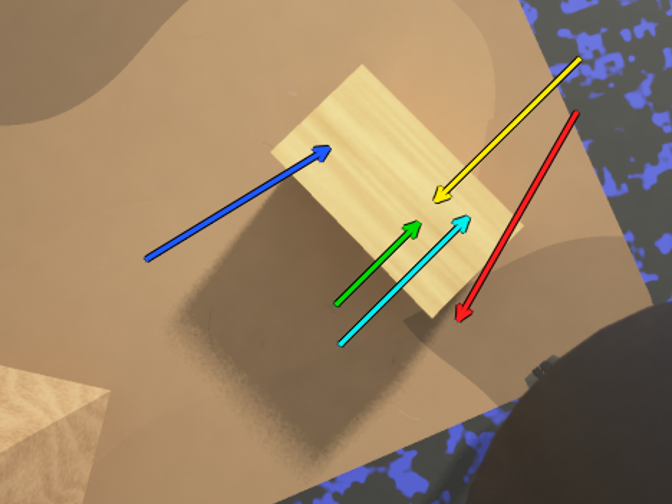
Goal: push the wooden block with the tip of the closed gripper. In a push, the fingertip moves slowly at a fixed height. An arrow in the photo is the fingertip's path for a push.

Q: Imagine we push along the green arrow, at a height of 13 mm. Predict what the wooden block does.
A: It slides, and turns counterclockwise by about 25° (seen from above).
